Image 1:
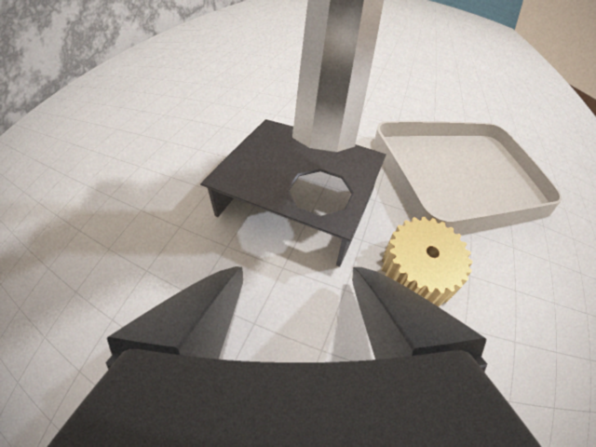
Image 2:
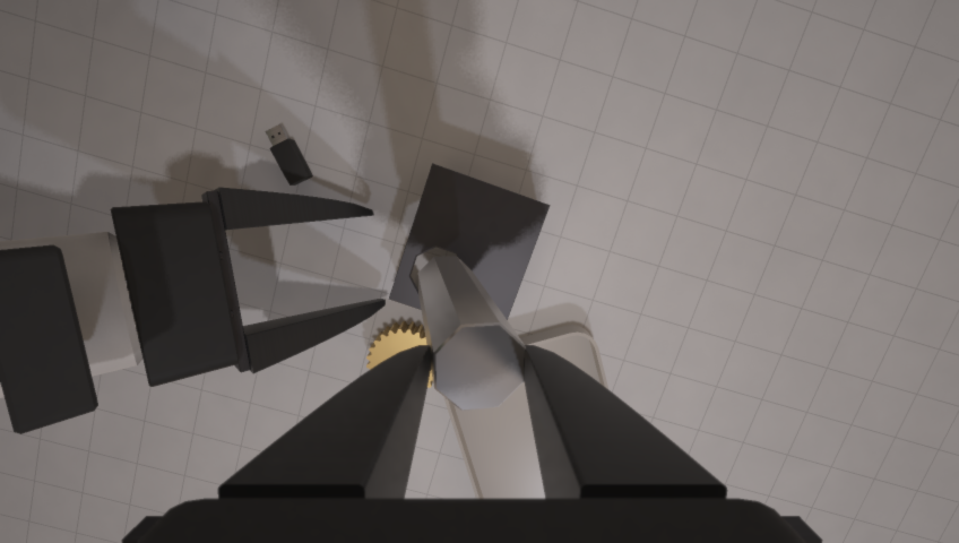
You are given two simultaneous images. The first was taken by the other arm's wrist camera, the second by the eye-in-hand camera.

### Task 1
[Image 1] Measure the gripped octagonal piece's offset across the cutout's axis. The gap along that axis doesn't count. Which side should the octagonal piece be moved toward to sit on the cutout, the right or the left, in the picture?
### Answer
right
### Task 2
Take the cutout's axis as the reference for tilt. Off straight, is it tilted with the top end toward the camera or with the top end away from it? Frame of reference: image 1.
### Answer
Top away
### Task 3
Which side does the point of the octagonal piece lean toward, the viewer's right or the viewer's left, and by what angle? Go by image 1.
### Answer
The viewer's left, 3°
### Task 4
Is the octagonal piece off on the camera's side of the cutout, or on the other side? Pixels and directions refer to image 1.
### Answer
the other side
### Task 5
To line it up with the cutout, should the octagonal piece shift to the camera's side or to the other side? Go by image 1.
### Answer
the camera's side
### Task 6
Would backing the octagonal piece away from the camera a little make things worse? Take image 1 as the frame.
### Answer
Yes
